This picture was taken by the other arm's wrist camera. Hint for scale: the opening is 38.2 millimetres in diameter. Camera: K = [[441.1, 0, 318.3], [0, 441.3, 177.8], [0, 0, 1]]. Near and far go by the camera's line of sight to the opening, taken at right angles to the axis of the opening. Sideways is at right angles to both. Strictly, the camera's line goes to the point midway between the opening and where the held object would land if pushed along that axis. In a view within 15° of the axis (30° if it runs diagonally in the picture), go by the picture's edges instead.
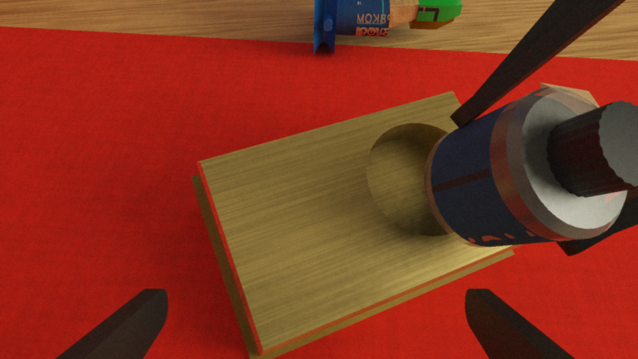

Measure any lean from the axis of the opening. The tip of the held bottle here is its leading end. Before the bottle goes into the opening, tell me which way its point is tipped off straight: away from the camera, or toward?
Toward

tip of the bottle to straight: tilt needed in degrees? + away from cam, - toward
+2°

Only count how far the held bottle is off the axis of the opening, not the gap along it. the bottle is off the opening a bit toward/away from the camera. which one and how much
away, 2.6 mm

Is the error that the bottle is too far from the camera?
Yes

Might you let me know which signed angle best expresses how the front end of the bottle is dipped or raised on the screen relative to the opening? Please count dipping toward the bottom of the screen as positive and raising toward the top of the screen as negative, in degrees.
-13°

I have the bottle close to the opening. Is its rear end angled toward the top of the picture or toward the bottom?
Bottom
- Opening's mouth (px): (425, 176)
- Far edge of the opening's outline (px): (464, 146)
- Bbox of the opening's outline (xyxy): [366, 123, 481, 236]
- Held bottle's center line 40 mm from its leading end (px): (598, 152)
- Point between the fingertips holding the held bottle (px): (506, 183)
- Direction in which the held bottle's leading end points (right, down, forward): [-0.33, 0.20, 0.92]
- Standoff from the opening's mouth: 10.8 mm
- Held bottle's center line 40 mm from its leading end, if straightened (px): (567, 121)
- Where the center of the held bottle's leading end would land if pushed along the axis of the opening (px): (454, 199)
